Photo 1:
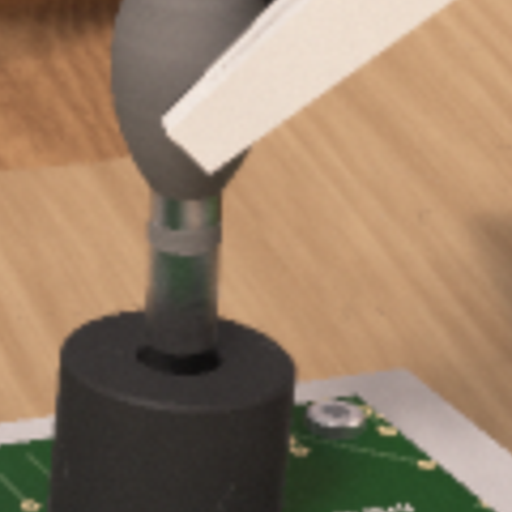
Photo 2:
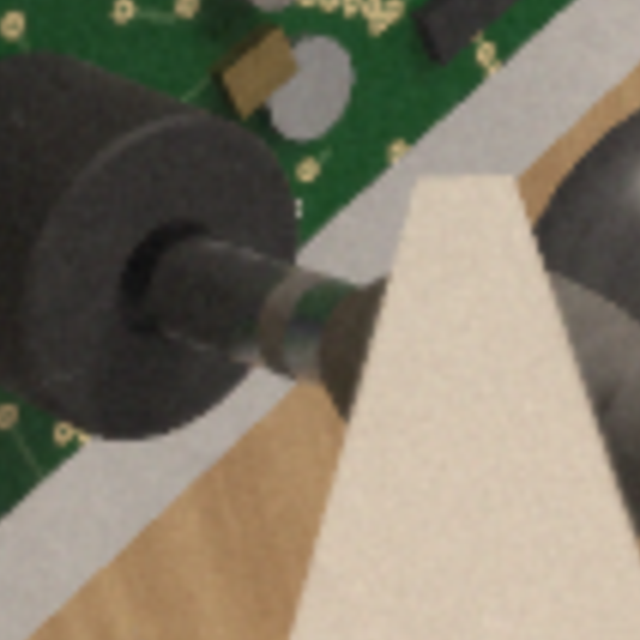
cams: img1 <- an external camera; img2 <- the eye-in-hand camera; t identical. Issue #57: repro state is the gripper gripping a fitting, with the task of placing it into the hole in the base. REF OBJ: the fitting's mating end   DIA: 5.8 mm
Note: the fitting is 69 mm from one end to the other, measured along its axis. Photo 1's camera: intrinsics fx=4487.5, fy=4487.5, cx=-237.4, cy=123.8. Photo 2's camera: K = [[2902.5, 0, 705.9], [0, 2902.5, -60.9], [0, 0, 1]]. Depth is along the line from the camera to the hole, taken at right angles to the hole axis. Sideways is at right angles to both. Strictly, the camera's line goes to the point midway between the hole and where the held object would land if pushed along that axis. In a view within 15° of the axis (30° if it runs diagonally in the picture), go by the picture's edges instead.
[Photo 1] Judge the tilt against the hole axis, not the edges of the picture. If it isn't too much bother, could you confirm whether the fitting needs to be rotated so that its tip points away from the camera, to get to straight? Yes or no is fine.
No
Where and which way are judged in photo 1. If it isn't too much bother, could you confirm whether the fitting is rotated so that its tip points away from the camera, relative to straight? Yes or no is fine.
Yes
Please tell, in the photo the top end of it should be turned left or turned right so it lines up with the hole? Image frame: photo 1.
right
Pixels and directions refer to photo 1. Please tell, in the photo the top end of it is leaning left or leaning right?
left
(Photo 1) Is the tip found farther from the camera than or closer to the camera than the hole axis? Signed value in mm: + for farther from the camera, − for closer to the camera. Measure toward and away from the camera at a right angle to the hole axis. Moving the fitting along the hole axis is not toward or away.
0
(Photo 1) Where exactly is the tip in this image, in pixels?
(180, 339)
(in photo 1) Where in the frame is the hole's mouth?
(178, 356)
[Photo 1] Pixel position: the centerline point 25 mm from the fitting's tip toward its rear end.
(191, 55)
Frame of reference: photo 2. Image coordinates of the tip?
(187, 287)
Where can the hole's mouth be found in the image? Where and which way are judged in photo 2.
(169, 281)
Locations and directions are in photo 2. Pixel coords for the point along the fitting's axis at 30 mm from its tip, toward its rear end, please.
(588, 417)
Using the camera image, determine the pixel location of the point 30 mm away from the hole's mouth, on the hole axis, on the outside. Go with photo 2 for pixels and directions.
(543, 459)
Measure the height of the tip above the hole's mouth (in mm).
2 mm
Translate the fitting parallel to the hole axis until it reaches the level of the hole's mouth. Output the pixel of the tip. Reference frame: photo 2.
(169, 279)
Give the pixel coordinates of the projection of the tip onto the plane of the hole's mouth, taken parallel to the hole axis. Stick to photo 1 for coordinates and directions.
(178, 357)
